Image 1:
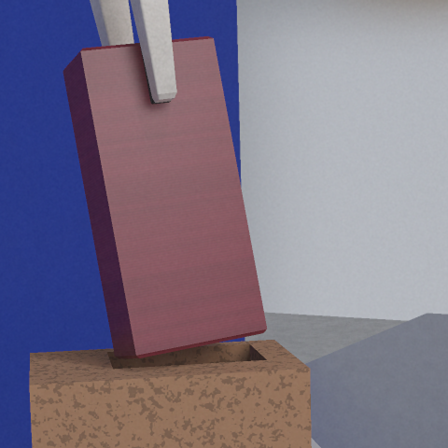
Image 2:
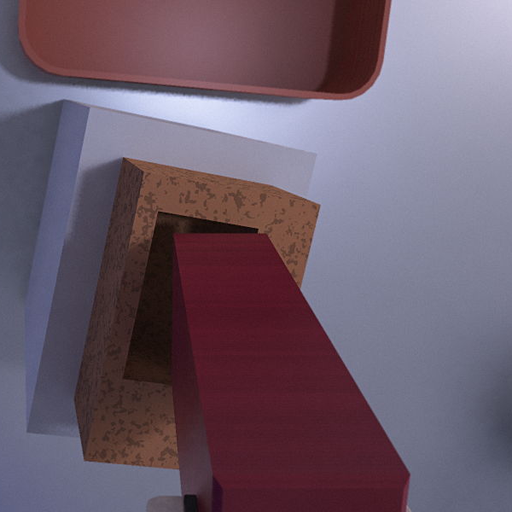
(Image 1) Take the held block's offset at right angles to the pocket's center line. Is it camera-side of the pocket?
Yes.

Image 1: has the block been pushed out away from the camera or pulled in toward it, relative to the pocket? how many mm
pulled in toward the camera, 5.0 mm

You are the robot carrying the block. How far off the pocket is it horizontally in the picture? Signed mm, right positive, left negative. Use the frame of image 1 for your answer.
+1.7 mm

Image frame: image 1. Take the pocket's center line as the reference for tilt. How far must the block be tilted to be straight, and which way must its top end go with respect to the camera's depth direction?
8 degrees, top end toward the camera

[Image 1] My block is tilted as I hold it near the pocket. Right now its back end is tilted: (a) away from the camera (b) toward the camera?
a

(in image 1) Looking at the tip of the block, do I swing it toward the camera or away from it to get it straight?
Away

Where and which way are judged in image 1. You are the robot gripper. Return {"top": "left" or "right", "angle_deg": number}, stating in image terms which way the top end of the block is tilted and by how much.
{"top": "left", "angle_deg": 9}

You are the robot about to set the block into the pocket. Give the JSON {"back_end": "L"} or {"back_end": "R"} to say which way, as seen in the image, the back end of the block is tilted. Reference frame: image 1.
{"back_end": "L"}
